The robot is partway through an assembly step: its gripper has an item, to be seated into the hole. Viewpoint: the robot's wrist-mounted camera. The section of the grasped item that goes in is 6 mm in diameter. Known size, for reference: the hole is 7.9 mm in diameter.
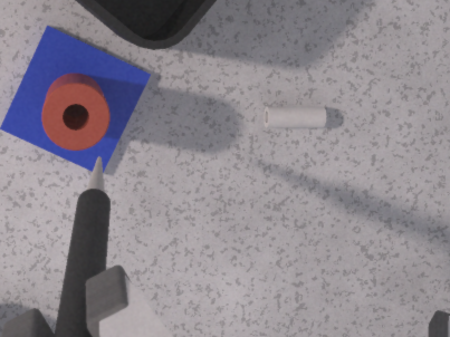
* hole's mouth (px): [75, 117]
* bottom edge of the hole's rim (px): [75, 130]
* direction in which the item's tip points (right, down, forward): [0.08, -0.36, 0.93]

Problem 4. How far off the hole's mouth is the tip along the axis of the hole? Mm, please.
Hard to tell when looking along the axis: about 0 to 21 mm. A side view would settle it.
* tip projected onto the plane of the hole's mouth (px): [98, 154]

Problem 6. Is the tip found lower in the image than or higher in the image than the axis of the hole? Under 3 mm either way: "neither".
lower

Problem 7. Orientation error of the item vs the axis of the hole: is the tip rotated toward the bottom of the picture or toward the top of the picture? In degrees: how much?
11 degrees up

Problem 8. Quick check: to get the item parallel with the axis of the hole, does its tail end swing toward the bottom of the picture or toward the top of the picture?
up

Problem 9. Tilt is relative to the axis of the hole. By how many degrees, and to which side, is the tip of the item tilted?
5° to the right

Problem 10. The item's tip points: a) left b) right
b
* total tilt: 12 degrees
